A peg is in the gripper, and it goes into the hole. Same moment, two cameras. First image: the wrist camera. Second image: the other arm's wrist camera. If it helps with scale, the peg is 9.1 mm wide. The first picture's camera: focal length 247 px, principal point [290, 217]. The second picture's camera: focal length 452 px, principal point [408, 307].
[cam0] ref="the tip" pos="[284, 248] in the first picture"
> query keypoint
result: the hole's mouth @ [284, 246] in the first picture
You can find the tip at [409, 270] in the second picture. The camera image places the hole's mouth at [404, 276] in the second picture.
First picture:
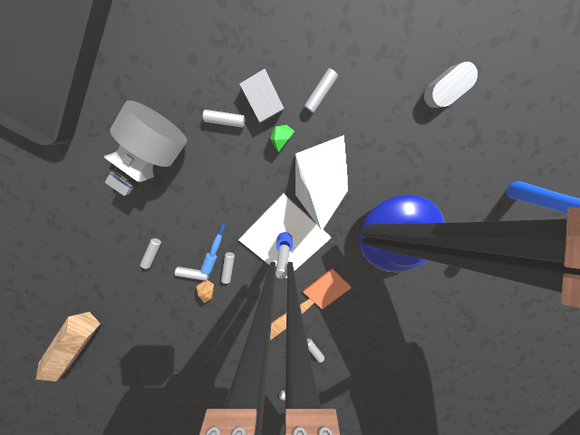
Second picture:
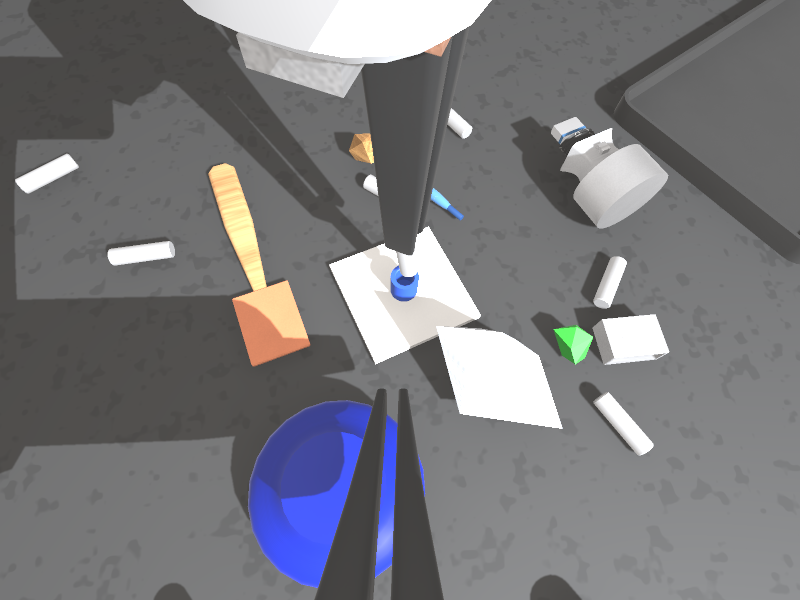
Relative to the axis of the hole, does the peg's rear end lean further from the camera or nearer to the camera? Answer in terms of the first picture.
further
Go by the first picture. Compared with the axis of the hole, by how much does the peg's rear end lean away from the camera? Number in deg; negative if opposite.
11
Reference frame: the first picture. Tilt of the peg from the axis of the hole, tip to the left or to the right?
right
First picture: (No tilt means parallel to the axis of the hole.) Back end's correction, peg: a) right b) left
a
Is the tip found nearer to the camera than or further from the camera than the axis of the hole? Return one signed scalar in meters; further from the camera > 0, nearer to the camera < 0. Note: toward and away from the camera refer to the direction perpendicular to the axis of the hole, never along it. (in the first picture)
-0.002
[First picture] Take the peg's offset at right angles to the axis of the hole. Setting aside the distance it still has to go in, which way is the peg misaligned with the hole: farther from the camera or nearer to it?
Nearer
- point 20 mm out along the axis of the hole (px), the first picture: [283, 257]
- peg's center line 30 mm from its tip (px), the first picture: [281, 273]
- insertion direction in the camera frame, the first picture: [0.00, -0.35, 0.94]
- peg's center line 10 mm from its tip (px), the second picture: [406, 258]
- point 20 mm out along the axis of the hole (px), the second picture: [406, 256]
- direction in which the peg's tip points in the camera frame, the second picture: [0.10, 0.51, 0.85]
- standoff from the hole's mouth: 0.008 m
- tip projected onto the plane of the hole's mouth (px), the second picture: [408, 278]
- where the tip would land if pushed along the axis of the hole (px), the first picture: [284, 244]
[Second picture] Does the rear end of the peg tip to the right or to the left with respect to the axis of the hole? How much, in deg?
left, 9°
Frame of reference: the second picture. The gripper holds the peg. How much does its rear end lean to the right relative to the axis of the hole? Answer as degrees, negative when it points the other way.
-9
